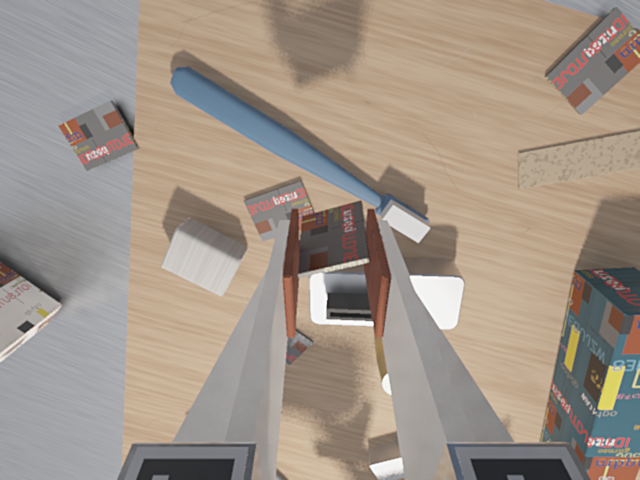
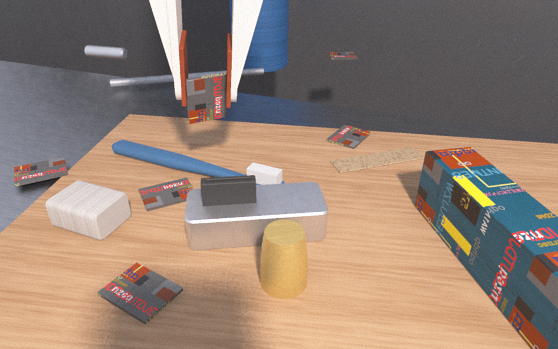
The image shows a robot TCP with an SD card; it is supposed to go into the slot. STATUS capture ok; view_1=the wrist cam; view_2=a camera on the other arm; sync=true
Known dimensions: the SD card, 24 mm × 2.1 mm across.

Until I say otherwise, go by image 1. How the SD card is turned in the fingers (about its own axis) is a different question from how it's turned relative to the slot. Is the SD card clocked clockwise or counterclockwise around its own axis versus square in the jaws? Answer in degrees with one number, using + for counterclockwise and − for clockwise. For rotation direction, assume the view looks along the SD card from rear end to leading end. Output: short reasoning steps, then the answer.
Across its leading end, its midline runs from (302,217) to (362,201)
Square in the fingers, that would run from (300,209) to (363,210)
So it's rolled about 19° counterclockwise
=> 19

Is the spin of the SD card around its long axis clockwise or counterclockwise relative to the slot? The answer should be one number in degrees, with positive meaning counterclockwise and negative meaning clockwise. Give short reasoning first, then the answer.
Across its leading end, its midline runs from (302,217) to (362,201)
Matched to the slot, that would run from (300,210) to (363,209)
So it's rolled about 18° counterclockwise
=> 18

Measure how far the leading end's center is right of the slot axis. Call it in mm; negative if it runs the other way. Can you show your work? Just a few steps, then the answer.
Leading end at (331,209), slot at (355,315)
Gap along the axis ≈ 9.8 mm
Pushed straight in, it lands at (333,201)
Its miss has a component of 26.2 px left
Scale that way ≈ 2.27 px/mm
Offset = 26.2 / 2.27 = 11.5 mm
=> -11.5

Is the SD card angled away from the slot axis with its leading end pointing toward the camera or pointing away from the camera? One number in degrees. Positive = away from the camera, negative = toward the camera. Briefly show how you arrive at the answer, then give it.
If it were straight, the SD card would be seen about 20° from end-on
It's seen about 36° from end-on
Its rear end leans 36 - 20 = 16° away from the camera, so its leading end points toward the camera
=> -16

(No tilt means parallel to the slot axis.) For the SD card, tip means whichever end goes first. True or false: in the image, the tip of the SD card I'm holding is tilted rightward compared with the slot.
False

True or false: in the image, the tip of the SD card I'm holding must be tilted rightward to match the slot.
True

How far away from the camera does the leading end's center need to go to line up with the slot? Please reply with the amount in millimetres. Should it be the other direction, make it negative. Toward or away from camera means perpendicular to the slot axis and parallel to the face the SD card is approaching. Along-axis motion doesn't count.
55.9

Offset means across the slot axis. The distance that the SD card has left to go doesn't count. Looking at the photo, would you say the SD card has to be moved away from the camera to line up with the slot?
Yes

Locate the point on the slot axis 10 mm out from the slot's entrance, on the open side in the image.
(356,329)

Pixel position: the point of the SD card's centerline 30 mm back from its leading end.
(332,264)

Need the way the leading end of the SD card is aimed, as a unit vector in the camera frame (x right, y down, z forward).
[0.02, -0.65, 0.76]

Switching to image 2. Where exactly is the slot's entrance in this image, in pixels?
(228,179)

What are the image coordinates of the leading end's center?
(207,119)

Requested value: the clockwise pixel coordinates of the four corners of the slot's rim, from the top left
(205,179), (251,177), (251,179), (204,182)

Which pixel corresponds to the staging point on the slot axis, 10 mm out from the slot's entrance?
(227,163)

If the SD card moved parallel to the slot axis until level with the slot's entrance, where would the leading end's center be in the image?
(209,133)

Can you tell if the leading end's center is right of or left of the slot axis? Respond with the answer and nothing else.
Left

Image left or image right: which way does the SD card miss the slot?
Image left

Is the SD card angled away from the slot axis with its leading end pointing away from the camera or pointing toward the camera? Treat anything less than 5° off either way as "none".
Away

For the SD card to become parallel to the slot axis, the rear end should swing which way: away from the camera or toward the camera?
Away
